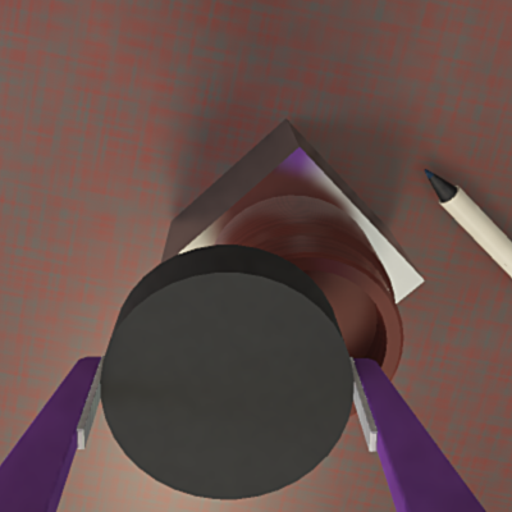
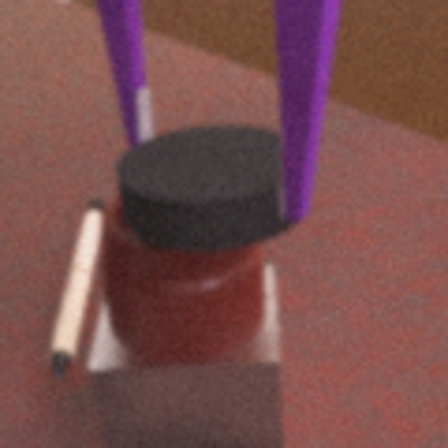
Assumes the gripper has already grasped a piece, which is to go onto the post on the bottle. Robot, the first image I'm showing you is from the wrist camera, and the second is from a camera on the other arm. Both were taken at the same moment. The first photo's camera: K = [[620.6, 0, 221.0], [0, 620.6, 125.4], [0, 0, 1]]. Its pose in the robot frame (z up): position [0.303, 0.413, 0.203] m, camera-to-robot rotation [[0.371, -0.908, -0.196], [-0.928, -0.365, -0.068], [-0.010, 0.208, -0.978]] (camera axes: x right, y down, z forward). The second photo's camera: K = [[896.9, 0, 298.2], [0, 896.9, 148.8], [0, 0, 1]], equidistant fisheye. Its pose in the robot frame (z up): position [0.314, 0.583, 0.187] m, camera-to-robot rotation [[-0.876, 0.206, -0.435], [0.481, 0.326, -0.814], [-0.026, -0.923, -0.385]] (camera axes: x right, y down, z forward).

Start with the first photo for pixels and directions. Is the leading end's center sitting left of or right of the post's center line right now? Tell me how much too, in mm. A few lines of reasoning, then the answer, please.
Leading end at (226, 351), post at (307, 344)
Gap along the axis ≈ 7.4 mm
Pushed straight on, it lands at (226, 333)
Its miss has a component of 78.6 px left
Scale that way ≈ 4.39 px/mm
Offset = 78.6 / 4.39 = 17.9 mm
Answer: 17.9 mm left
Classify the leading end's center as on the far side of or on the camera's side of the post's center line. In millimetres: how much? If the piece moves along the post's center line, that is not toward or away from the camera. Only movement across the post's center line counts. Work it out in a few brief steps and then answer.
The first photo: leading end at (226, 351), post at (307, 344)
The second photo: leading end at (215, 206), post at (177, 209)
Let g be the gap along the axis, d the offset away from the first photo's camera, and s the offset to the right in the first photo
s ≈ -17.9 mm
In the first photo it looks -1.9 mm out along the axis: 0.53 g + 0.84 d + 0.09 s = -1.9
In the second photo it looks -0.2 mm out along the axis: 0.9 g + 0.33 d + 0.29 s = -0.2
Solving: g = 7.4 mm, d = -5.0 mm
Answer: 5.0 mm to the camera's side
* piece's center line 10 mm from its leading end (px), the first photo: (226, 379)
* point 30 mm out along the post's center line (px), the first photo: (327, 435)
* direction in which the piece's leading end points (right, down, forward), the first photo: [0.00, -0.20, 0.98]
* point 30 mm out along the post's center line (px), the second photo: (168, 109)
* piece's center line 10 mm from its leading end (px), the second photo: (212, 172)
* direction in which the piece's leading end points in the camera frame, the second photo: [0.04, 0.92, 0.39]
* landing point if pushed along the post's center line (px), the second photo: (216, 231)
